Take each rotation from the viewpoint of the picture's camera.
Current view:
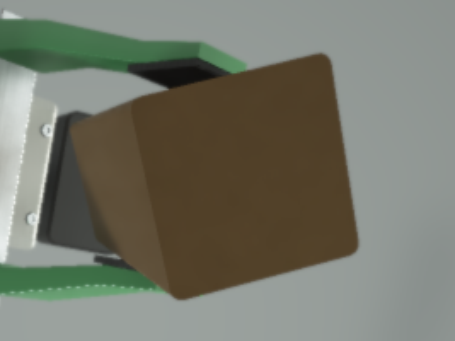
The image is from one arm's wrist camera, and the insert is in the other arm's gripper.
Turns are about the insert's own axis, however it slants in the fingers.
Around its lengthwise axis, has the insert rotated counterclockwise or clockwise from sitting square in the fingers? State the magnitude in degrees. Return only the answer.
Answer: 24° counterclockwise
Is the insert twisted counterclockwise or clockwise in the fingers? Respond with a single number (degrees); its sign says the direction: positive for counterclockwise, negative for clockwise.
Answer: 24
